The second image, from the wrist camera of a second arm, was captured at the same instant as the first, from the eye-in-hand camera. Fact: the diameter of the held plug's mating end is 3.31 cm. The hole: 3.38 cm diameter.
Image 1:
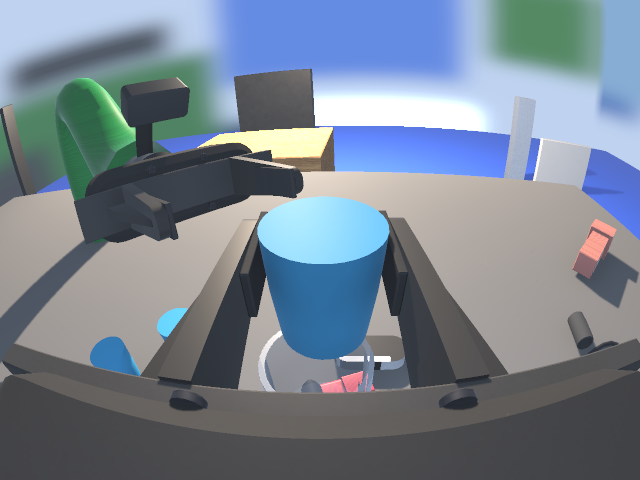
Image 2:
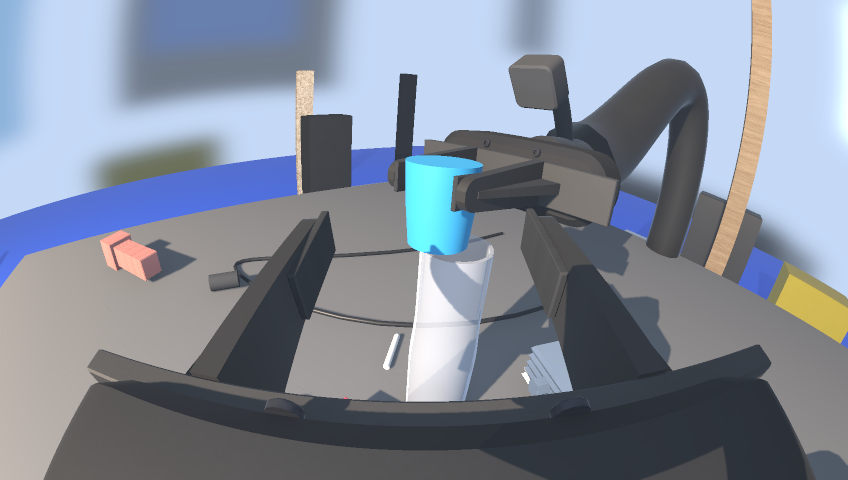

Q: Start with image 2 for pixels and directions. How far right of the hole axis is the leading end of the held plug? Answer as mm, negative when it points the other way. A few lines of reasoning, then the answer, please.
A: Bottom at [437, 242], hole at [457, 246]
Gap along the axis ≈ 4.3 mm
Pushed straight in, it lands at [436, 250]
Its miss has a component of 20.1 px left
Scale that way ≈ 1.99 px/mm
Offset = 20.1 / 1.99 = 10.1 mm
Final answer: -10.1
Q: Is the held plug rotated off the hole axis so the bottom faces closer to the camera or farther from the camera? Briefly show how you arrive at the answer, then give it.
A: Bottom at [437, 242]
30 mm back along its center line: [442, 181]
If it were straight, that would be at [443, 182]
The difference has a component of 0.6 px farther from the camera
At about 0.55 px/mm, that's 0.6 / 0.55 = 1.1 mm
Its back end leans asin(1.1 / 30) = 2° that way, so its bottom points closer to the camera
Final answer: closer
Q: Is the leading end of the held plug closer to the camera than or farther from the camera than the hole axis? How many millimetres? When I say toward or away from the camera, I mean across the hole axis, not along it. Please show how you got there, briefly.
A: Image 2: bottom at [437, 242], hole at [457, 246]
Image 1: bottom at [324, 325], hole at [315, 360]
Let g be the gap along the axis, d the offset away from image 2's camera, and s the offset to the right in image 2
s ≈ -10.1 mm
In image 2 it looks 0.6 mm out along the axis: 0.91 g + 0.42 d + 0.01 s = 0.6
In image 1 it looks 12.0 mm out along the axis: 0.59 g - 0.67 d - 0.45 s = 12.0
Solving: g = 4.2 mm, d = -7.4 mm
Final answer: 7.4 mm closer
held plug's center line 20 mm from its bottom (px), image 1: [323, 280]
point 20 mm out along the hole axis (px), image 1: [311, 319]
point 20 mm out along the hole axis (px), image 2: [462, 209]
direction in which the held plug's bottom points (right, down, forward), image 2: [-0.06, 0.92, 0.38]
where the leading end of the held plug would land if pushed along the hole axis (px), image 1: [325, 333]
